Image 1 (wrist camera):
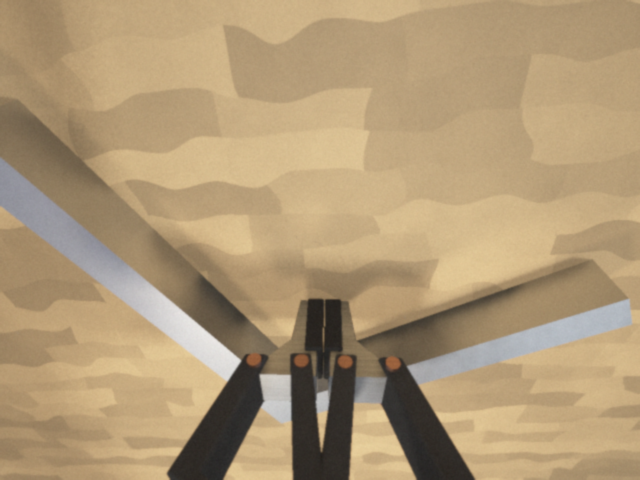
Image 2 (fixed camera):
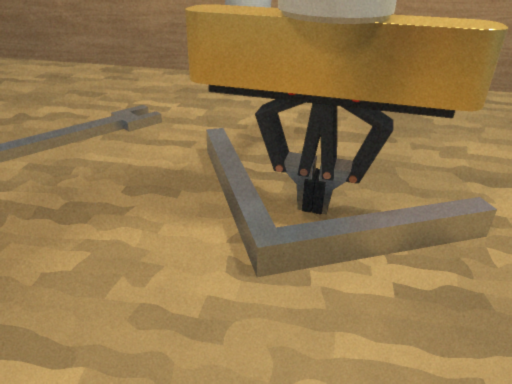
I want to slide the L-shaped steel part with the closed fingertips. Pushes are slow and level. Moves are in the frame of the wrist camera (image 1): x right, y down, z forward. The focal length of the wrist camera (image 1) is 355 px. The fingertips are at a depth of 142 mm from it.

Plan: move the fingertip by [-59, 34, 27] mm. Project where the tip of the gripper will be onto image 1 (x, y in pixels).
[198, 373]

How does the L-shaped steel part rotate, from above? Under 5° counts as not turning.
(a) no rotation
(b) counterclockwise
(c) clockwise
a

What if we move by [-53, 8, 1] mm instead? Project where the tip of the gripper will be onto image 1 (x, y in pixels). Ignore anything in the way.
[192, 333]
